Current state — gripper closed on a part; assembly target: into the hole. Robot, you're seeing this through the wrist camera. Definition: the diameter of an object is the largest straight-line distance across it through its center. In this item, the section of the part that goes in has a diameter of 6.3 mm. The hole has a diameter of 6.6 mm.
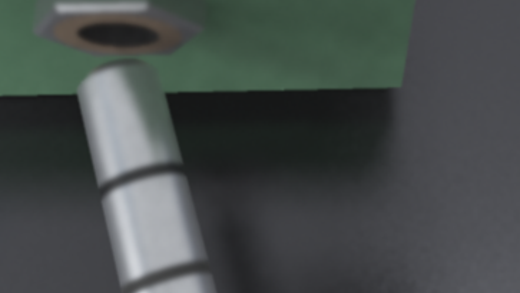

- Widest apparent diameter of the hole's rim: 83 px
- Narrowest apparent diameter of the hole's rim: 26 px
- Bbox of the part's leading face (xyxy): [87, 58, 143, 82]
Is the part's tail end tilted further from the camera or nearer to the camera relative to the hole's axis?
Nearer
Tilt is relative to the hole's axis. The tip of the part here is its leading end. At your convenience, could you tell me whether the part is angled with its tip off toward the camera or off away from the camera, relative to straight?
Away
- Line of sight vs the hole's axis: 72 degrees
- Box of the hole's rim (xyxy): [76, 21, 159, 47]
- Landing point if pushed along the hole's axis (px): [118, 34]
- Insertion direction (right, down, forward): [-0.02, -0.92, 0.38]
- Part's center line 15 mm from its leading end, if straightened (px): [100, 266]
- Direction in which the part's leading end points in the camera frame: [-0.32, -0.87, 0.39]
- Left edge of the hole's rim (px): [76, 32]
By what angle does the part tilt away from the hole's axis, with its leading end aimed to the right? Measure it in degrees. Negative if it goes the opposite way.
-16
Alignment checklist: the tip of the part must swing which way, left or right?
right
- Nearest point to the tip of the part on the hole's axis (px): [115, 70]
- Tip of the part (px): [115, 70]
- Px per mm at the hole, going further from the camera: 3.9
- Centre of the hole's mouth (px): [118, 34]
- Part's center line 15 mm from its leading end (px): [160, 255]
